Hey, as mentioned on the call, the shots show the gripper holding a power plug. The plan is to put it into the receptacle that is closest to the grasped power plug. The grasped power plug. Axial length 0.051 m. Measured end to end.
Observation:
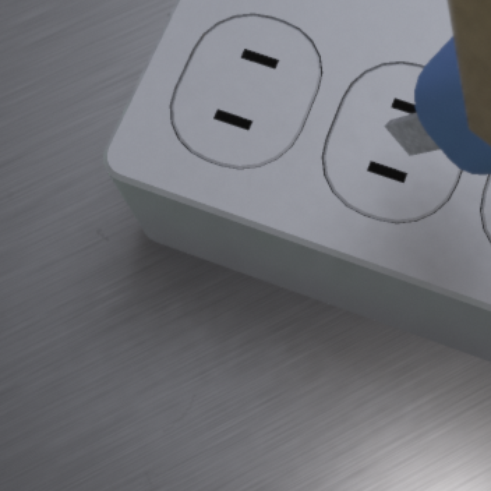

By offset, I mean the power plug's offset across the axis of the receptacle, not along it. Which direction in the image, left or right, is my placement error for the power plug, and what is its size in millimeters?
Right, 3 mm

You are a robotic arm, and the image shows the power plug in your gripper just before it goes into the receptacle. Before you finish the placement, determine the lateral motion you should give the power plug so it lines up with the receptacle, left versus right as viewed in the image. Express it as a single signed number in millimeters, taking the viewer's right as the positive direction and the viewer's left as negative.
-3 mm

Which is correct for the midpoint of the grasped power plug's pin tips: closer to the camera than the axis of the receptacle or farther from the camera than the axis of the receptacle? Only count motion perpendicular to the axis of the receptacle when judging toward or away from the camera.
Closer

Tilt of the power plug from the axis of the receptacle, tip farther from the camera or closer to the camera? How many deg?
Farther, 10°

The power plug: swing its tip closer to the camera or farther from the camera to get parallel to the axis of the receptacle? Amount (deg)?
Closer, 10°

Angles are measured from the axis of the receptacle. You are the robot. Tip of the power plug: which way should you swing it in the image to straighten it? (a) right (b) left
a

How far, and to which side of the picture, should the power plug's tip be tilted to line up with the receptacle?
28° to the right

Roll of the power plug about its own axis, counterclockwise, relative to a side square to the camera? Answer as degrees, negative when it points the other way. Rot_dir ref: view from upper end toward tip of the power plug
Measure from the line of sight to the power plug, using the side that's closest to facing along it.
+28

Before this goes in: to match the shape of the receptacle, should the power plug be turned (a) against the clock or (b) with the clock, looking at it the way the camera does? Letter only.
a

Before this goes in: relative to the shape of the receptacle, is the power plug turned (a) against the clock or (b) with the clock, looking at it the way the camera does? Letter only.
b
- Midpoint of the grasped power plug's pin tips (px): (422, 111)
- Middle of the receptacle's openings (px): (399, 139)
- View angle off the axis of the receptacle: 22°
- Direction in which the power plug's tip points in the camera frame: [-0.45, 0.13, 0.88]
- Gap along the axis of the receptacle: 17 mm
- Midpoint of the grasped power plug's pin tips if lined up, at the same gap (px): (403, 99)
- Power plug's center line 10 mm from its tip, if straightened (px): (426, 85)
